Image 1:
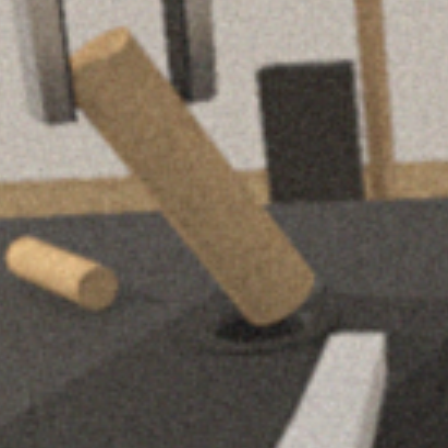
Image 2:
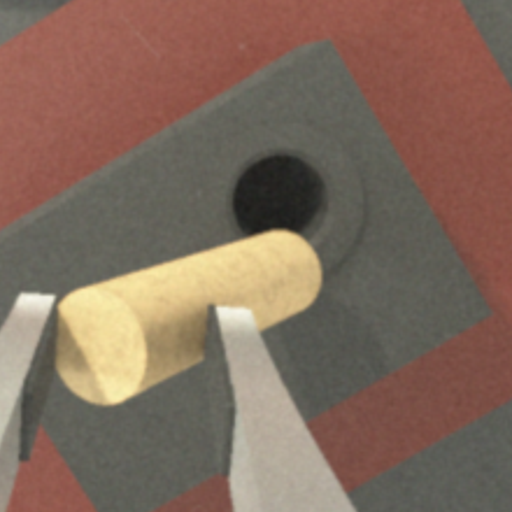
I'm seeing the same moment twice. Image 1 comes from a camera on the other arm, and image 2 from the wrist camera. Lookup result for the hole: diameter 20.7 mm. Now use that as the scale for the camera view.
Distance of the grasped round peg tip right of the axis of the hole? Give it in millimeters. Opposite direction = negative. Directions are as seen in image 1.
5.3
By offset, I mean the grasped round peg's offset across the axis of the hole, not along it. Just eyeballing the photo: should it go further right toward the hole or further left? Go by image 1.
It should go further left.
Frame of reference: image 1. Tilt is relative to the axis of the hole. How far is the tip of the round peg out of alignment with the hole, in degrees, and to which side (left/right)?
27 degrees, right
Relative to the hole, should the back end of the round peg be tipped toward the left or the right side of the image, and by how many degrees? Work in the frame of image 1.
Toward the right side, 27 degrees
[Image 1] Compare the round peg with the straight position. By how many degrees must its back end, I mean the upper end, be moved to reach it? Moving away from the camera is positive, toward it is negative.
+15°
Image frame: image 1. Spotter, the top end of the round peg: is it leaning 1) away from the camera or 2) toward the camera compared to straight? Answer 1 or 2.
2
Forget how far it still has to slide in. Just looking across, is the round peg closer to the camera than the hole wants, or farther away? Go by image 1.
closer
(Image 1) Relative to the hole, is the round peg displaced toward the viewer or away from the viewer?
Toward the viewer
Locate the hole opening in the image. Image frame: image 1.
[259, 323]
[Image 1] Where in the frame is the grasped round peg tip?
[280, 295]
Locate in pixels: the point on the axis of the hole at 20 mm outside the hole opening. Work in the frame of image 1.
[249, 238]
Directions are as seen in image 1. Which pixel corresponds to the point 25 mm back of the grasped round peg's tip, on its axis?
[214, 212]
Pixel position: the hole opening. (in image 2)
[281, 203]
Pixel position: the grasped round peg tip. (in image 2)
[281, 272]
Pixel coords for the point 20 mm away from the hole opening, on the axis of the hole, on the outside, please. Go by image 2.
[295, 217]
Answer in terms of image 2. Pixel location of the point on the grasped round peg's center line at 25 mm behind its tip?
[225, 294]
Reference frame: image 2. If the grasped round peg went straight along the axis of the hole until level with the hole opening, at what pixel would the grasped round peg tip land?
[275, 263]
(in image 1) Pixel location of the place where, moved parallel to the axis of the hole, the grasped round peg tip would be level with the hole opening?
[285, 338]
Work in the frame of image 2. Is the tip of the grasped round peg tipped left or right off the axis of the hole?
Right
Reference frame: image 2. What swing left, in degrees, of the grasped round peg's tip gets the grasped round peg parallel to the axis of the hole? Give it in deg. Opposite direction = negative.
31
